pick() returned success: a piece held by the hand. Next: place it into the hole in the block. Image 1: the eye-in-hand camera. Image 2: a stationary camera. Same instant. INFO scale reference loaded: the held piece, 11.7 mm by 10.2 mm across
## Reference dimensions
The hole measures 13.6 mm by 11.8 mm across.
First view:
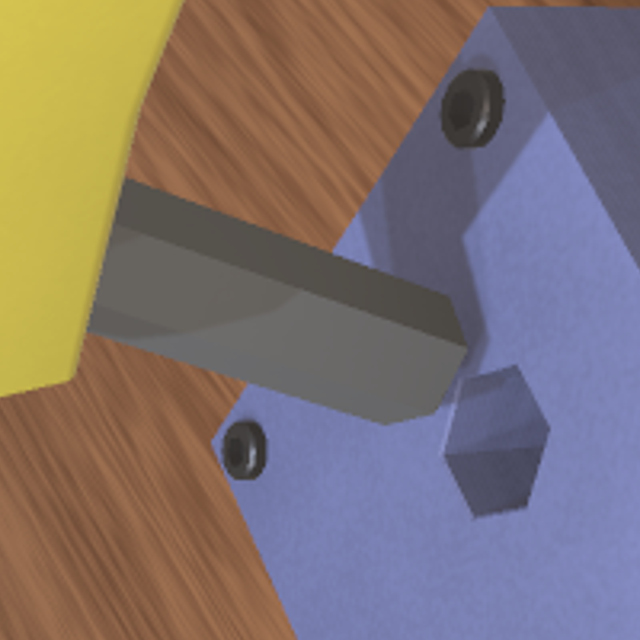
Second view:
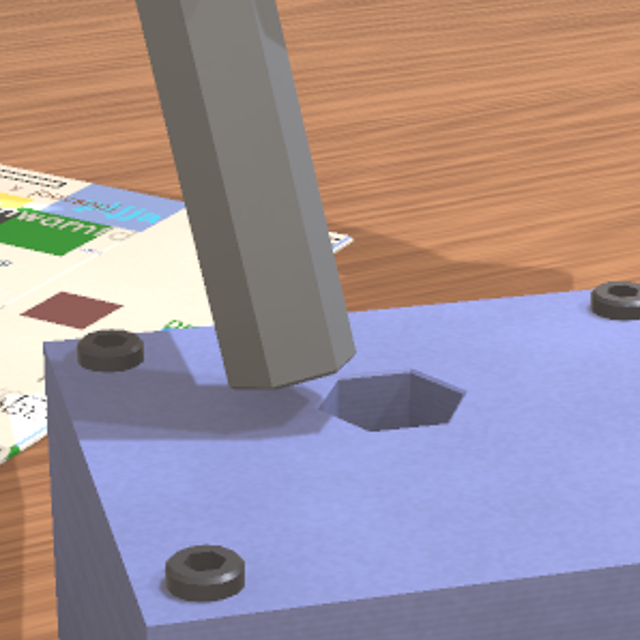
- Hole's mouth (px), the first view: (491, 442)
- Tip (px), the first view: (419, 363)
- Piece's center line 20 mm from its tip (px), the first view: (243, 303)
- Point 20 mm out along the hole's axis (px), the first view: (295, 459)
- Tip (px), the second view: (294, 373)
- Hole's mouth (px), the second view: (391, 399)
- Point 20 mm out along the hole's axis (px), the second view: (393, 188)
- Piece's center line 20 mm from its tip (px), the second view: (241, 152)
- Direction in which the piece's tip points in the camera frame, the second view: [0.21, 0.95, 0.22]
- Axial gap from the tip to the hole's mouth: 3.4 mm
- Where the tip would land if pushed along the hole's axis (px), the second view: (294, 408)
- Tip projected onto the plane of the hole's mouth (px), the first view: (451, 361)
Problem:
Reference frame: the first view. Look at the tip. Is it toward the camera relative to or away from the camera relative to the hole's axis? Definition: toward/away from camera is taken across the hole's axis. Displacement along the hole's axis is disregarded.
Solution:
Away
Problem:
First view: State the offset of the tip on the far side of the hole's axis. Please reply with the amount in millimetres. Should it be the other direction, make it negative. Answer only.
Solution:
5.3
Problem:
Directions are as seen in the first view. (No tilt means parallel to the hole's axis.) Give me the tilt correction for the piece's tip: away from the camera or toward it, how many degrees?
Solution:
Toward the camera, 6°
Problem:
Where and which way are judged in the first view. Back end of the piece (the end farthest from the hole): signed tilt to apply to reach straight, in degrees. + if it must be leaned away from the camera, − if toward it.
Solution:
6°
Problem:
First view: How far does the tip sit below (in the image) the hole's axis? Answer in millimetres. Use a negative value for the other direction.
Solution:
-7.1
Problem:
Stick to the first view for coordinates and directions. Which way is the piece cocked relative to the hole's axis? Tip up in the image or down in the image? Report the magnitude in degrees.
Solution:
Down, 16 degrees
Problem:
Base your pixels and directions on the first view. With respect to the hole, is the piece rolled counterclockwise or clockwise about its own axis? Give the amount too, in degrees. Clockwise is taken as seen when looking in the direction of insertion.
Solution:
0 degrees
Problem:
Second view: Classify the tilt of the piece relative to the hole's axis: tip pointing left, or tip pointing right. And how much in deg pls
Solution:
Right, 13 degrees
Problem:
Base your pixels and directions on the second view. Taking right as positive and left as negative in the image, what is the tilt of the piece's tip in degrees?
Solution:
13°
